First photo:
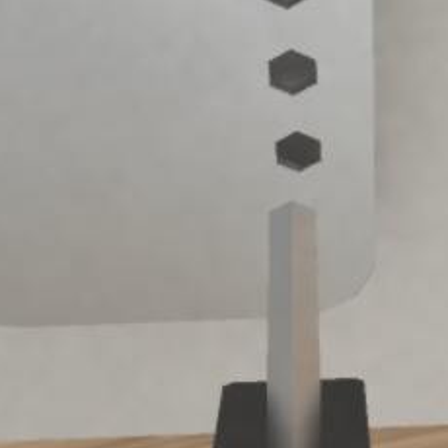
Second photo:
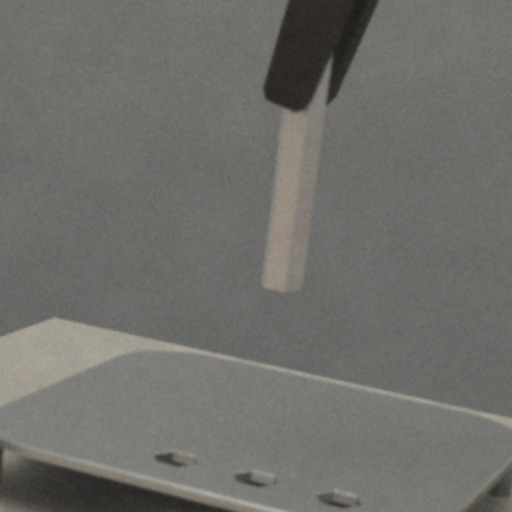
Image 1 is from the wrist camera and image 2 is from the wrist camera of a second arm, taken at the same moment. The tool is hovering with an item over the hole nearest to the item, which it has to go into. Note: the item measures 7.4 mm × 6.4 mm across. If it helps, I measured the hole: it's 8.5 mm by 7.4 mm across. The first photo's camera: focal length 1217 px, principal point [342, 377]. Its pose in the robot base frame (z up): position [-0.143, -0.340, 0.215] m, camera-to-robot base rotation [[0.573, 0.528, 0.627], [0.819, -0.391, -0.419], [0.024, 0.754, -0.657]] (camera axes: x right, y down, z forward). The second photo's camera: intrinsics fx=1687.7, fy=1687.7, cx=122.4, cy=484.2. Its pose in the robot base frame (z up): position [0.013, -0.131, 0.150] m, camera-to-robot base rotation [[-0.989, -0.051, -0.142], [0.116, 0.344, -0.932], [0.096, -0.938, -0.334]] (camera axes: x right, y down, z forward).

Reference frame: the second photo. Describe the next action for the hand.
It's lined up and straight, so guide it straight in.
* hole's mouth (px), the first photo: [292, 73]
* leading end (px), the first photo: [293, 220]
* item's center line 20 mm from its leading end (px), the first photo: [293, 326]
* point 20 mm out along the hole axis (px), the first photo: [292, 153]
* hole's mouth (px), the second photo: [255, 478]
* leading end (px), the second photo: [281, 287]
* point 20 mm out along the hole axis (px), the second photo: [269, 370]
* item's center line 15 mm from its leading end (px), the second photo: [292, 199]
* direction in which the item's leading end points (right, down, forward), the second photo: [-0.09, 0.94, 0.34]
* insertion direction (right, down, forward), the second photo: [-0.10, 0.94, 0.33]
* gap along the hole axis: 34.8 mm
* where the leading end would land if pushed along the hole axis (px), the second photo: [256, 478]
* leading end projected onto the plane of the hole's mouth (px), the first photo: [293, 72]
